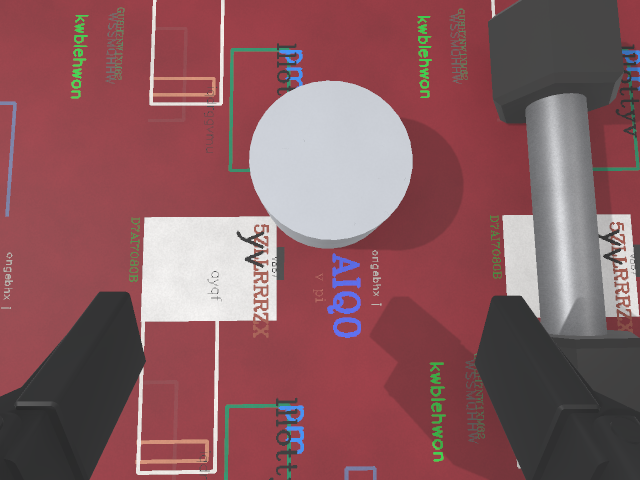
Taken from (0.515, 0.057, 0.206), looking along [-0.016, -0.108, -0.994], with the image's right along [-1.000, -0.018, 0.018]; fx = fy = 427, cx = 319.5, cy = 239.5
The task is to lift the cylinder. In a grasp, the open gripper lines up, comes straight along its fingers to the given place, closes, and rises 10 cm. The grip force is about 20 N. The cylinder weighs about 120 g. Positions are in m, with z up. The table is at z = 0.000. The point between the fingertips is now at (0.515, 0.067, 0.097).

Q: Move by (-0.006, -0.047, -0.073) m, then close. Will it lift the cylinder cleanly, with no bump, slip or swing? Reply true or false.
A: true

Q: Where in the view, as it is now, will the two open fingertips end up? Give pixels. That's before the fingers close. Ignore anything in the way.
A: (228, 201) and (426, 203)

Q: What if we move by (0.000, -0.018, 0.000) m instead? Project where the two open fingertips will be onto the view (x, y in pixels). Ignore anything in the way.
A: (141, 257) and (478, 261)

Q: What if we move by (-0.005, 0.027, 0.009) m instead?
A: (139, 455) and (523, 456)

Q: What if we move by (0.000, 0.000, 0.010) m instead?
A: (120, 332) and (499, 335)
